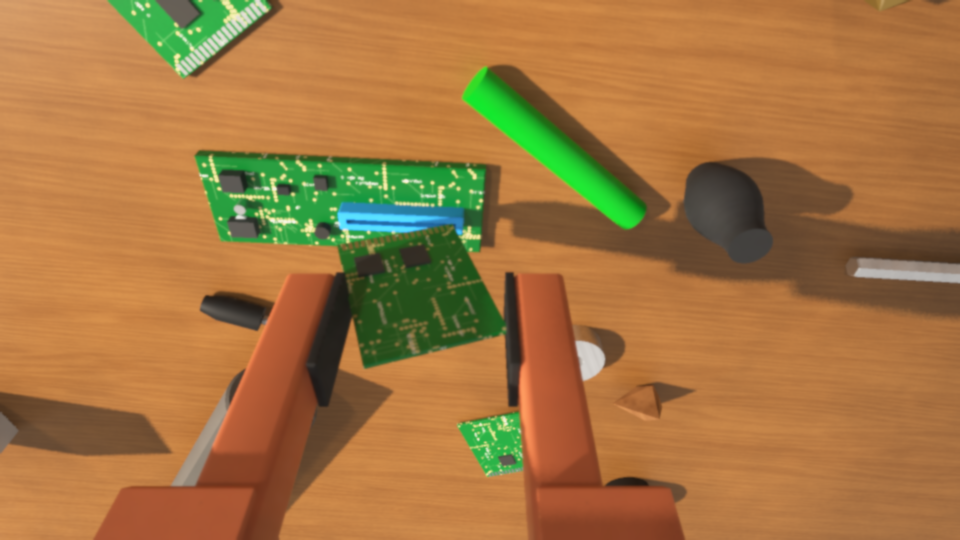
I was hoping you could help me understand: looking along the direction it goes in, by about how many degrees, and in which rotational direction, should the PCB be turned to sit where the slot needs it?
3.1° clockwise
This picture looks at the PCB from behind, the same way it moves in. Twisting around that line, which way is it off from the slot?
Counterclockwise.
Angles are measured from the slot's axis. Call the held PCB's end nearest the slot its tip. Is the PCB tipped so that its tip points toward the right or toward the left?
Its tip points toward the left.
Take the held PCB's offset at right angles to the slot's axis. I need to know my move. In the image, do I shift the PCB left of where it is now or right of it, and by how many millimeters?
Right of it, 1 mm
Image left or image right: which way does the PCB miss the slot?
Image left
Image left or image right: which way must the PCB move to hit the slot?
Image right
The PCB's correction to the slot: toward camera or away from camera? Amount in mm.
Away from camera, 5 mm.
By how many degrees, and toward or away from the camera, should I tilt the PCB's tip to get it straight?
5.4 degrees, toward the camera.
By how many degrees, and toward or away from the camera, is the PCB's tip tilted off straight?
5.4 degrees, away from the camera.
